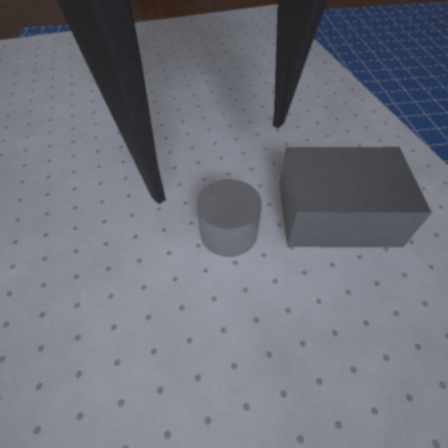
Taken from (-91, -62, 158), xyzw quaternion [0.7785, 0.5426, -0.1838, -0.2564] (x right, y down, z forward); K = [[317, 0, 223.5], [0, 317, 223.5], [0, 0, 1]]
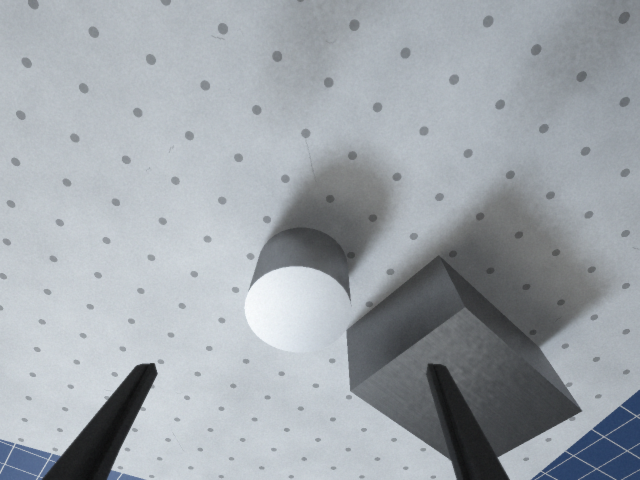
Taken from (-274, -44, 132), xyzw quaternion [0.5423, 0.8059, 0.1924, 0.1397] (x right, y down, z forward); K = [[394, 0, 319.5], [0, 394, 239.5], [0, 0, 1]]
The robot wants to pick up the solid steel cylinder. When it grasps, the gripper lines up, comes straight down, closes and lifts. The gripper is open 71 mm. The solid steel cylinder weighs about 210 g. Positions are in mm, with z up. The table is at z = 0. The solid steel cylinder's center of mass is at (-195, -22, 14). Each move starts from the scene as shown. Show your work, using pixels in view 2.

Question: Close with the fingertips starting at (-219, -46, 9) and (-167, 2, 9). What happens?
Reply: Open fingertips: (260, 203) and (332, 353)
Their height above the table: 9 mm
Way in: clear.
The fingers overlap it by 19 mm from their tips.
Width at the pads: 34 mm
Once gripped, the pads press on it head-on.
Weight: about 210 g
Center of mass: (300, 288), 1 mm horizontally from the middle of where it's gripped
The pads can hold that.
Answer: It's held firmly, and lifts cleanly.

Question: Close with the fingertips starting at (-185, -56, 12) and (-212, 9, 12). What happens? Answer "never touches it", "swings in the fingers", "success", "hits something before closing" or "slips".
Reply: Open fingertips: (203, 277) and (399, 276)
Their height above the table: 12 mm
Way in: clear.
The fingers overlap it by 16 mm from their tips.
Width at the pads: 34 mm
Once gripped, the pads press on it about 5° from head-on.
Weight: about 210 g
Center of mass: (300, 288), 4 mm horizontally from the middle of where it's gripped
The pads can hold that.
Answer: success
